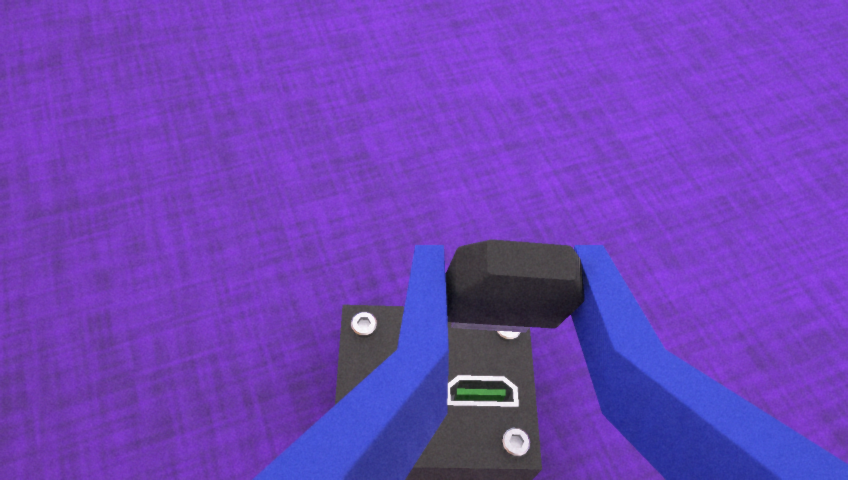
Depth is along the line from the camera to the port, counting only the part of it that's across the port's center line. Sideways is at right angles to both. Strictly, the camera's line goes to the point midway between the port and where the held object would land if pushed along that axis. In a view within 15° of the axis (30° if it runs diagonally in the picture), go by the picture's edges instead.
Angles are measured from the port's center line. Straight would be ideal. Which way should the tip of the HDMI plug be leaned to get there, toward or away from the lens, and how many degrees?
Toward the lens, 4°
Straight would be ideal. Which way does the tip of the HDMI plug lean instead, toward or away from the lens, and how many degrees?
Away from the lens, 4°
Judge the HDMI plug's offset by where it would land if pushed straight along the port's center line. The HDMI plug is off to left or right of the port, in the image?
Left
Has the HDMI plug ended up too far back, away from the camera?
Yes
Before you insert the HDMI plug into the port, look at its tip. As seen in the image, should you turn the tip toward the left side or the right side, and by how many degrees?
The right side, 7 degrees
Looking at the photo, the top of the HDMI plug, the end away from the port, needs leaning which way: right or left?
left
